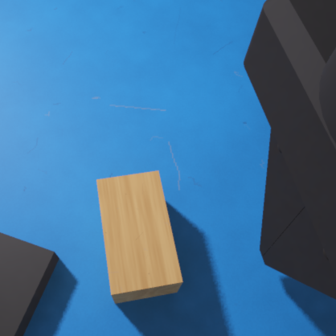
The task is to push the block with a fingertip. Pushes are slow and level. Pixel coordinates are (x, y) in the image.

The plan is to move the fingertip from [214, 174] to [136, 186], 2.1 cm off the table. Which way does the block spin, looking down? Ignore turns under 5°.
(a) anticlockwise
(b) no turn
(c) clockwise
a
